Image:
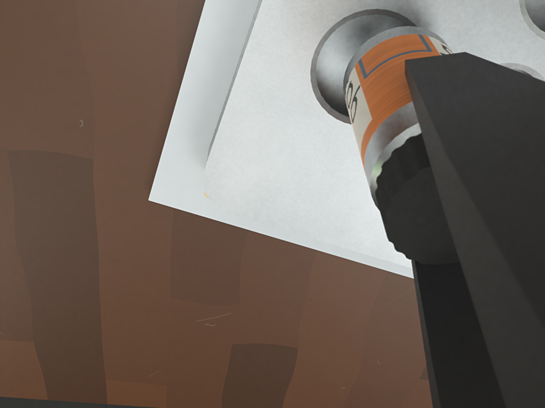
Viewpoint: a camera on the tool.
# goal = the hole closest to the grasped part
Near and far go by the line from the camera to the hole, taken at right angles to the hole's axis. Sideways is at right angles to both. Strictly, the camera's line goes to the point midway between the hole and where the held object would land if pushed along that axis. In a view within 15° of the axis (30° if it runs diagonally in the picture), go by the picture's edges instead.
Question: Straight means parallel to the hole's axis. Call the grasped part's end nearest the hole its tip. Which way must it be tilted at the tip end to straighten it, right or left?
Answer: left
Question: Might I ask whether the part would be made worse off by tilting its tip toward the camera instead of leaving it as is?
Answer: Yes
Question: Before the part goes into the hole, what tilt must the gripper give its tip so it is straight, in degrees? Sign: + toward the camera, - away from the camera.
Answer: -7°
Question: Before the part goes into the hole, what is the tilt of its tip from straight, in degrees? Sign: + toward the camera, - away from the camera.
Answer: +7°
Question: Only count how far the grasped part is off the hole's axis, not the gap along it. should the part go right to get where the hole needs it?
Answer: no
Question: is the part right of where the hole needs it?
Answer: yes
